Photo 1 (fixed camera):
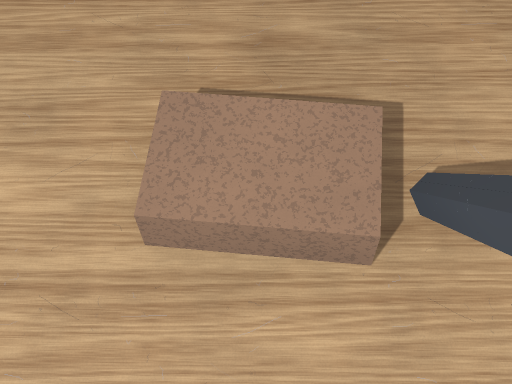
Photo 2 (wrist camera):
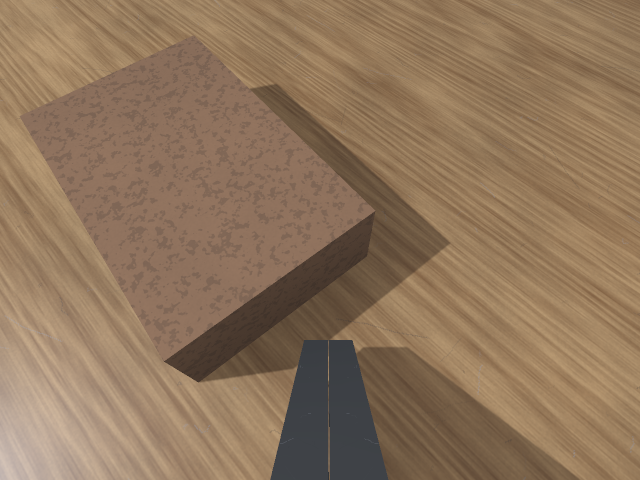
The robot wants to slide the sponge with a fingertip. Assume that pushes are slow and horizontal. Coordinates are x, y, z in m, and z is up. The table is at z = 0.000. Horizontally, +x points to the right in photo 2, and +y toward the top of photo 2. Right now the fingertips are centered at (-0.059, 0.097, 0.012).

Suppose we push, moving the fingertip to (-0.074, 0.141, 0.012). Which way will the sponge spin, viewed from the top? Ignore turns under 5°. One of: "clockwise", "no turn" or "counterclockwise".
counterclockwise
